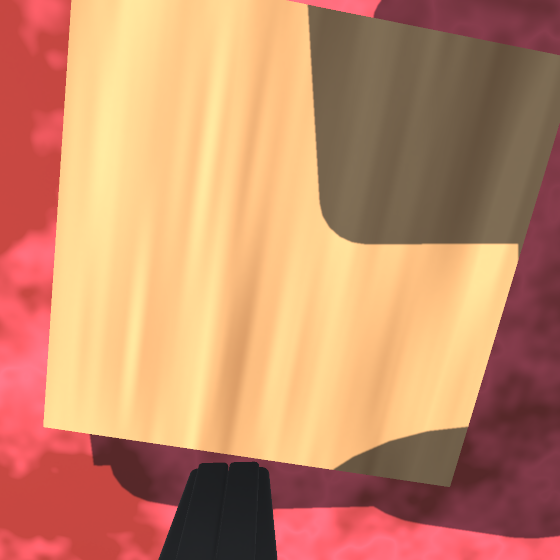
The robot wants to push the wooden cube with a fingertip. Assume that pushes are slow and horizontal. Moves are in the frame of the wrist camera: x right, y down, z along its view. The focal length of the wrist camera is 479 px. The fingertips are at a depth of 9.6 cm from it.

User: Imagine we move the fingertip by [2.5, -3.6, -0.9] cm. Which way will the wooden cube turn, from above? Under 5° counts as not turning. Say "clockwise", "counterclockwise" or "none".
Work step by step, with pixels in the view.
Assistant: The push goes from [231, 517] to [363, 342].
In the view, it goes mostly up.
The center of mass is at [283, 227]. Projected to the push's height, it's at [284, 236].
The push's line passes right of the center of mass.
Pushing up, right of the center of mass, turns it counterclockwise.
Answer: counterclockwise
